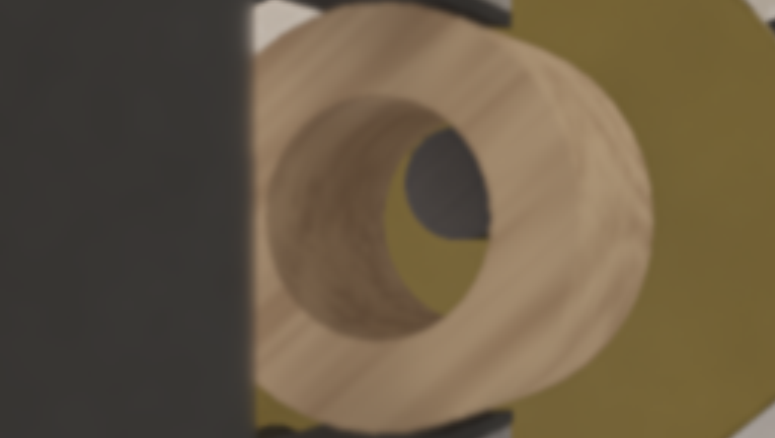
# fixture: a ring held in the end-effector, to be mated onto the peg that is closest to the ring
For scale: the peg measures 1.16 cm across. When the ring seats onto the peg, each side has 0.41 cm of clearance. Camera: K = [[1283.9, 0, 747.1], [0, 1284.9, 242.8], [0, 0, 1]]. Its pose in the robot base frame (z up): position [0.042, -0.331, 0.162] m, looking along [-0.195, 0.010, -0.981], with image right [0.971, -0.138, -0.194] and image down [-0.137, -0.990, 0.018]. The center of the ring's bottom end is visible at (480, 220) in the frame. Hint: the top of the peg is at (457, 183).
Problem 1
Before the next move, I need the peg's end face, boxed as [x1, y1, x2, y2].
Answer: [404, 125, 512, 240]

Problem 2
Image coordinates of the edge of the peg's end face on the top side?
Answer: (459, 125)

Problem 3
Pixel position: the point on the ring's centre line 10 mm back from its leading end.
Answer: (432, 219)

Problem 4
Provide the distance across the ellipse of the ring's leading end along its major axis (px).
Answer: 360 px

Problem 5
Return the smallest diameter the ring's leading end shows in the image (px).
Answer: 334 px

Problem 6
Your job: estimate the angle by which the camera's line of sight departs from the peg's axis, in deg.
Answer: 24°

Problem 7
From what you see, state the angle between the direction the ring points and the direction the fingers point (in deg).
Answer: 1°

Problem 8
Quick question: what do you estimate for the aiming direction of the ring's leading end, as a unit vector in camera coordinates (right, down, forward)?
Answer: [0.21, -0.01, 0.98]

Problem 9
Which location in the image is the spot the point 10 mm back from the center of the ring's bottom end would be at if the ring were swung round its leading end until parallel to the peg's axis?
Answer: (434, 220)

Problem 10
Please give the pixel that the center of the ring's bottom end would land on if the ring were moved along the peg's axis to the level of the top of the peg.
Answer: (506, 220)

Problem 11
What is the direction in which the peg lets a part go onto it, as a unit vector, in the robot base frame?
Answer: [0.00, 0.00, -1.00]

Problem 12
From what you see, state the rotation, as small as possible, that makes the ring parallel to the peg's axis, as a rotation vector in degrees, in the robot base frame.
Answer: [1, 1, 0]

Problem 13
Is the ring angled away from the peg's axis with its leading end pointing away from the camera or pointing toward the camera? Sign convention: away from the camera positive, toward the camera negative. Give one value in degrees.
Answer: -1

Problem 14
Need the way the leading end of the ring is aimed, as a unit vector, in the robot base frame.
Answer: [0.02, -0.01, -1.00]

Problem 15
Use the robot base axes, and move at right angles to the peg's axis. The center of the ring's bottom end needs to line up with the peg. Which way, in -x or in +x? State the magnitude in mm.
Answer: -x, 4.6 mm

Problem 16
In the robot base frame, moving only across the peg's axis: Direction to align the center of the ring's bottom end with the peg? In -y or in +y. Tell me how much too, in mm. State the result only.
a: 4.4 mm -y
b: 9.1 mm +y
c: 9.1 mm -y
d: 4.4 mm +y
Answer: d

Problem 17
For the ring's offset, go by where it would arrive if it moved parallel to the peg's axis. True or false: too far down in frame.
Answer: True

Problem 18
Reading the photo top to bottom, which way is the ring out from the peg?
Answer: Toward the bottom

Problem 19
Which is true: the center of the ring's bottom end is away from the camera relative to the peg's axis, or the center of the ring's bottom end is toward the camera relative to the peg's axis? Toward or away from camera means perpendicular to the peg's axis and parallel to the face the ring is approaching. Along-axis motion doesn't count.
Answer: toward

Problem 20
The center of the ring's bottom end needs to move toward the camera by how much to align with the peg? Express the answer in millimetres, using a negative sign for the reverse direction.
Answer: -5.3
